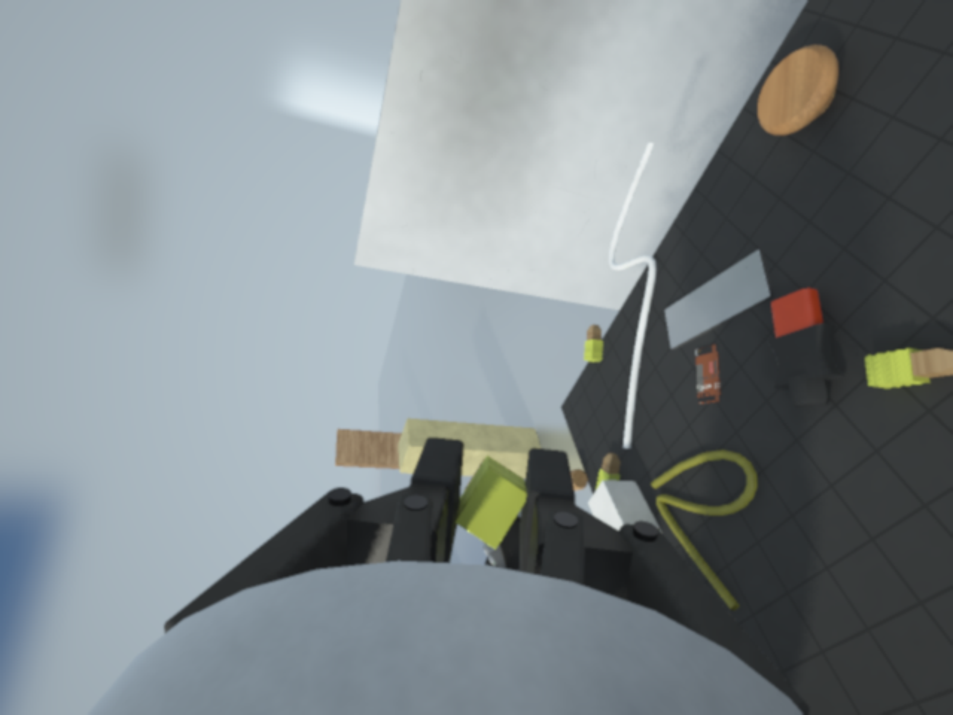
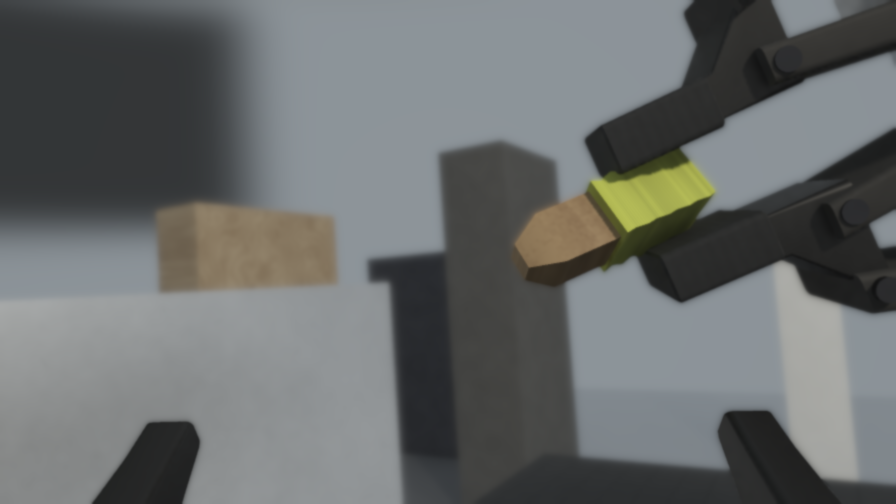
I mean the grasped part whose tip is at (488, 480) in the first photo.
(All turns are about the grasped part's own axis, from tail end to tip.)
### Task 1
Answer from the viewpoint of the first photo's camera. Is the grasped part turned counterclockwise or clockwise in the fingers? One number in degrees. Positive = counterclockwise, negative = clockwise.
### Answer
-27
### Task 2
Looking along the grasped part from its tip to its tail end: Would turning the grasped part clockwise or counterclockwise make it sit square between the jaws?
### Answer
Clockwise
